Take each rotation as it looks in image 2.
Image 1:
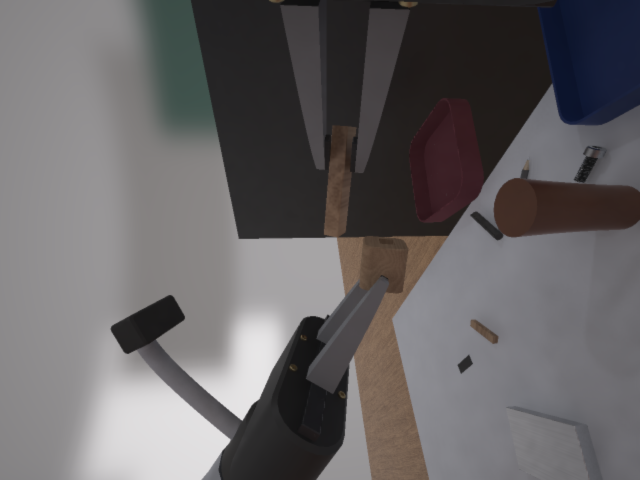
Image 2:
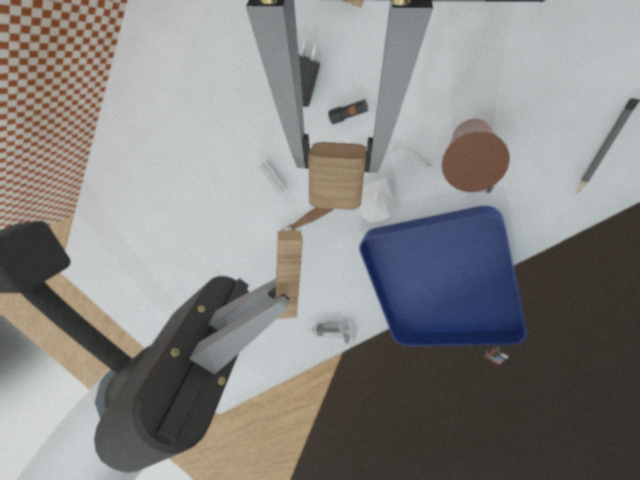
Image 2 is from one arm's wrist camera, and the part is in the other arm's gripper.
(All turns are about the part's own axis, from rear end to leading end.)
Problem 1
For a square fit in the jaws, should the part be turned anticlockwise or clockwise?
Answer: clockwise
